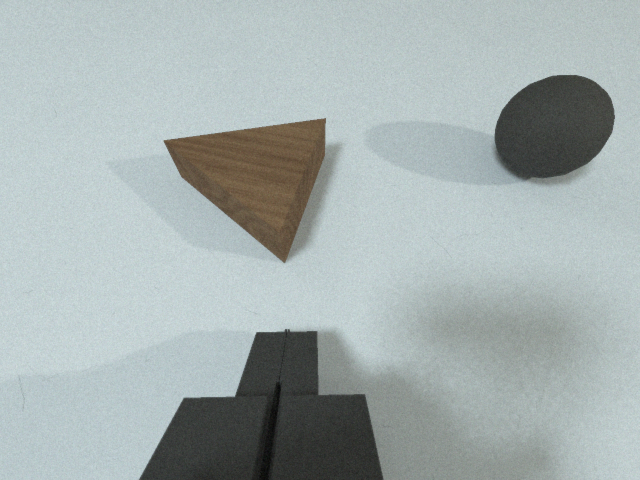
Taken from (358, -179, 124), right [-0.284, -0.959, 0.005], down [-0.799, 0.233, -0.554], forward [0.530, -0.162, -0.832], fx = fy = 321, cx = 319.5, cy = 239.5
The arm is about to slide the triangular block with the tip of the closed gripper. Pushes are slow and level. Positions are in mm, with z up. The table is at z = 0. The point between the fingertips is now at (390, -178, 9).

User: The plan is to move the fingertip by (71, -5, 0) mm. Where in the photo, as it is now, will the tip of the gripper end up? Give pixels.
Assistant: (264, 199)

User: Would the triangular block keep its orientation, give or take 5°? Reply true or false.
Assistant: false
